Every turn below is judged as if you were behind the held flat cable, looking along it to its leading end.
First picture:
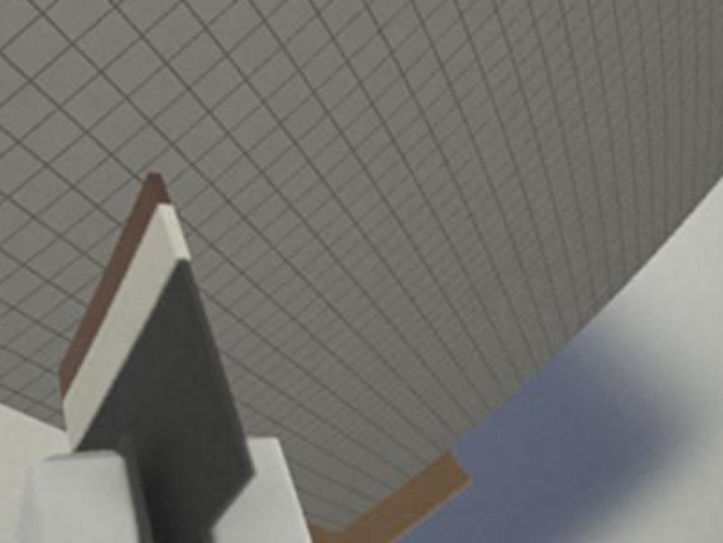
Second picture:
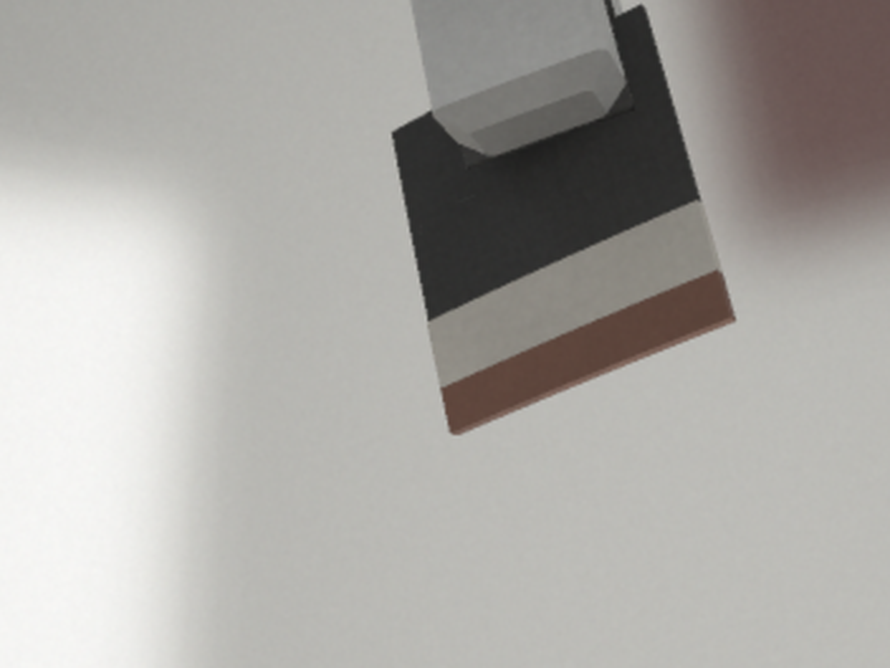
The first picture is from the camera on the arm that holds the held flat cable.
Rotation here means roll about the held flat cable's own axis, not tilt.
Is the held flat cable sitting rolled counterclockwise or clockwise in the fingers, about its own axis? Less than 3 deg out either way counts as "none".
Clockwise
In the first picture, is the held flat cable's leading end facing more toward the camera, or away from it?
Away
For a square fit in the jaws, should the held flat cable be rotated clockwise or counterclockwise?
Counterclockwise
